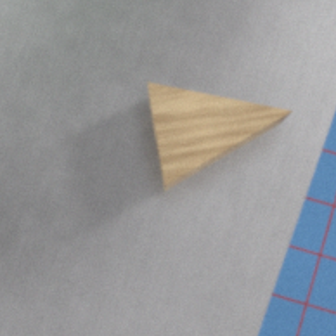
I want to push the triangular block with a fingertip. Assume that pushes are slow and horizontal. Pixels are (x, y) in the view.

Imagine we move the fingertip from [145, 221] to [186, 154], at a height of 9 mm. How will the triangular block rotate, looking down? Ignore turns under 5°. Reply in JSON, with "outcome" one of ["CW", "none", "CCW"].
{"outcome": "none"}
